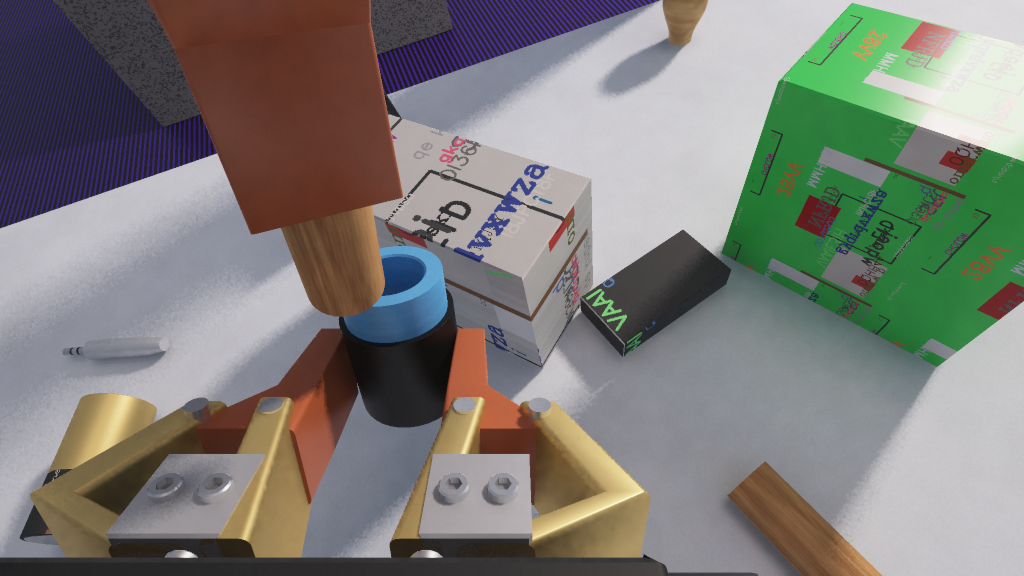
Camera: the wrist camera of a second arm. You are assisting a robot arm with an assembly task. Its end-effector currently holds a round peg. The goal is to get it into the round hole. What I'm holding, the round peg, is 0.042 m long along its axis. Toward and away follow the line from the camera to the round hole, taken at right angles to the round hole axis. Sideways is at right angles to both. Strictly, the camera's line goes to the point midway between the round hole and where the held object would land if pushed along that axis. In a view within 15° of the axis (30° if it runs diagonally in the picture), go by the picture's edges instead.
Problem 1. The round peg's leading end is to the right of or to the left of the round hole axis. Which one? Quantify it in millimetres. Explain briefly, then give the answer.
Leading end at (346, 284), round hole at (389, 273)
Gap along the axis ≈ 5.4 mm
Pushed straight in, it lands at (351, 304)
Its miss has a component of 43.5 px left
Scale that way ≈ 4.42 px/mm
Offset = 43.5 / 4.42 = 9.8 mm
=> 9.8 mm left

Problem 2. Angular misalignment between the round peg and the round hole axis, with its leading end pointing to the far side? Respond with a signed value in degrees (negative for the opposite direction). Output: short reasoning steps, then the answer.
If it were straight, the round peg would be seen about 57° from end-on
It's seen about 37° from end-on
Its rear end leans 57 - 37 = 20° to the near side, so its leading end points to the far side
=> +20

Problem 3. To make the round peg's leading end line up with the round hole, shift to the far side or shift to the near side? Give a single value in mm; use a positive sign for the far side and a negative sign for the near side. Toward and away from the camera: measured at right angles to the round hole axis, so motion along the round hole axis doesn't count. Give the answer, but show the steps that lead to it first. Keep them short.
Leading end at (346, 284), round hole at (389, 273)
Gap along the axis ≈ 5.4 mm
Pushed straight in, it lands at (351, 304)
Its miss has a component of 21.2 px to the near side
Scale that way ≈ 2.36 px/mm
Offset = 21.2 / 2.36 = 9.0 mm
=> +9.0
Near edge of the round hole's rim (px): (395, 292)
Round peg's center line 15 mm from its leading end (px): (333, 239)
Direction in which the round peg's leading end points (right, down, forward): [-0.10, 0.58, 0.81]
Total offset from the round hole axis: 13.3 mm
